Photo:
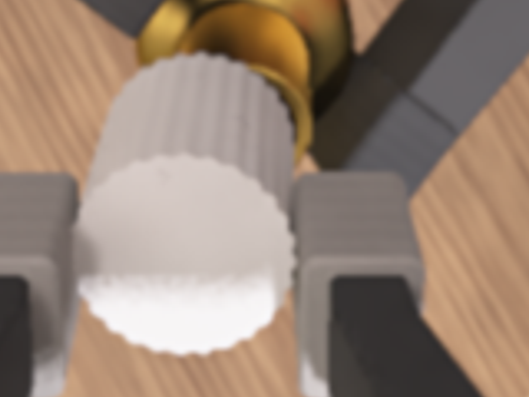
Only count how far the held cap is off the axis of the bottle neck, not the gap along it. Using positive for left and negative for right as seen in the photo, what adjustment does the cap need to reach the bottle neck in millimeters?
-4.6 mm
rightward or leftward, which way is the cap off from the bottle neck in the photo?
leftward
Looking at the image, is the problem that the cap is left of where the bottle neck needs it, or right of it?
It's left of it.
